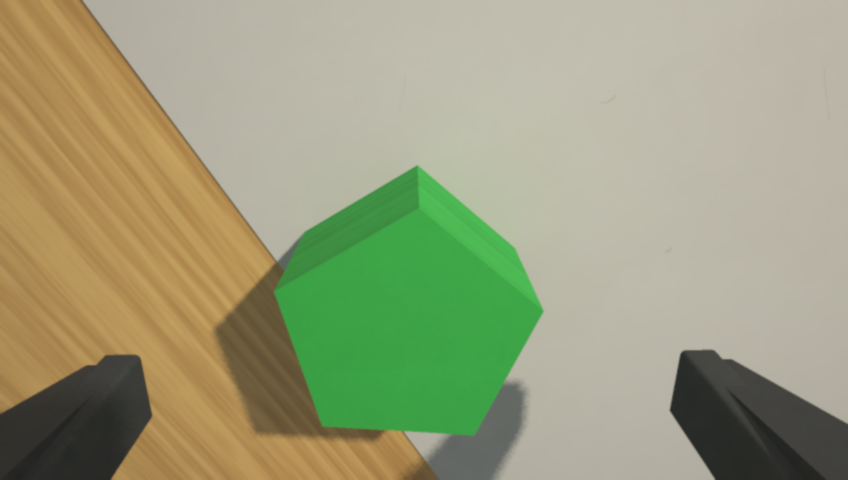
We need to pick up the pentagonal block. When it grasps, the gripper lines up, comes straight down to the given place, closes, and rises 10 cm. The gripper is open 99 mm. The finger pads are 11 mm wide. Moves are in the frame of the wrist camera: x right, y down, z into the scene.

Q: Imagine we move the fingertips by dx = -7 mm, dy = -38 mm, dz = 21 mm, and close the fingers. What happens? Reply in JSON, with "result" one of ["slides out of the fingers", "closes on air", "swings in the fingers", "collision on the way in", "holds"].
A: {"result": "slides out of the fingers"}

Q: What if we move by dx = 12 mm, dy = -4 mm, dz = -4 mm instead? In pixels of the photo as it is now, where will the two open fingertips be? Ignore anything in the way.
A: [203, 369] and [748, 364]

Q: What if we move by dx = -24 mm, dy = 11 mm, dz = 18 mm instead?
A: [79, 416] and [530, 412]

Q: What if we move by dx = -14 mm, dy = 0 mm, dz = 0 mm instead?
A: [74, 386] and [602, 381]

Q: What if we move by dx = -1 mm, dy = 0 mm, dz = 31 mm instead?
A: [206, 353] and [614, 349]

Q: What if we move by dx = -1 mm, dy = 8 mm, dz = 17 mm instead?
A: [180, 404] and [634, 400]
